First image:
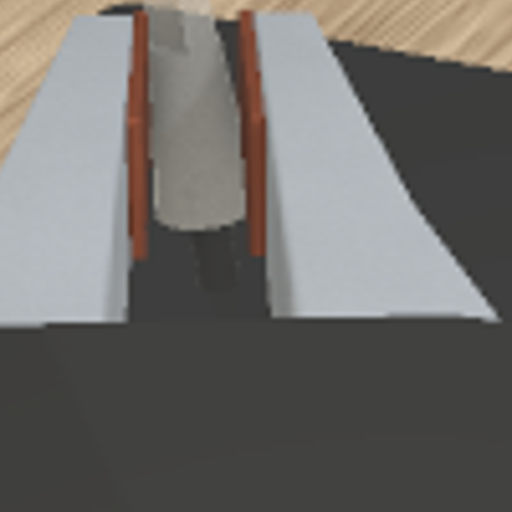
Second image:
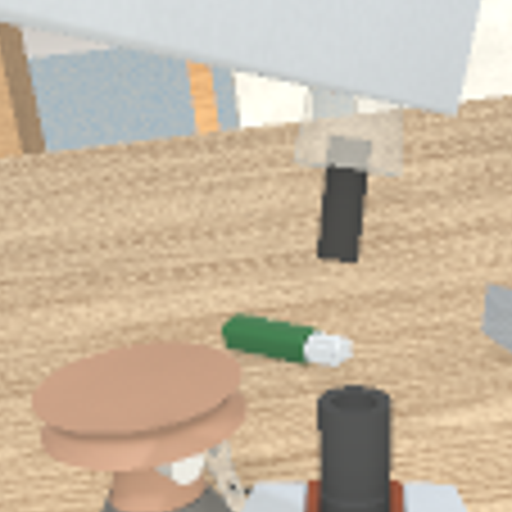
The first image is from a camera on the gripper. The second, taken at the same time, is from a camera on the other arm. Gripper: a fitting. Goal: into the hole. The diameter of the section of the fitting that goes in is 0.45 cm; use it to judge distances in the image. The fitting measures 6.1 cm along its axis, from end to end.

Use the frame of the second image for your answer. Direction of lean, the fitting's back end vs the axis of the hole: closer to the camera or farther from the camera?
Farther
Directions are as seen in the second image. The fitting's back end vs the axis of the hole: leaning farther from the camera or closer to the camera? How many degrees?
18 deg farther
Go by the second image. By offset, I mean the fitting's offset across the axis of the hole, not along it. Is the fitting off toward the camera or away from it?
away
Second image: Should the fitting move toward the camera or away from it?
toward
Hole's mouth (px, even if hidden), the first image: [238, 374]
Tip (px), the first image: [219, 283]
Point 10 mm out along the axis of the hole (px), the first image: [238, 315]
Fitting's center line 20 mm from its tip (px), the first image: [194, 116]
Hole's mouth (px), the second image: [354, 400]
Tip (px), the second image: [337, 261]
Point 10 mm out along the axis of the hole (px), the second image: [355, 316]
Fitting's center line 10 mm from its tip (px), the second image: [347, 164]
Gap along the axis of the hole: 15.7 mm
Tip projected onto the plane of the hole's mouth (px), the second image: [337, 396]
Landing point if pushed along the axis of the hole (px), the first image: [219, 377]
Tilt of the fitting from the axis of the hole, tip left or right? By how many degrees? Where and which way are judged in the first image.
8 deg right
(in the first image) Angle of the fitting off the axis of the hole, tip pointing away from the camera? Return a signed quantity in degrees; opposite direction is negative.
-18
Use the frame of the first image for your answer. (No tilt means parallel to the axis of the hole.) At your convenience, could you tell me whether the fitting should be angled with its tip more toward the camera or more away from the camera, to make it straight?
Away
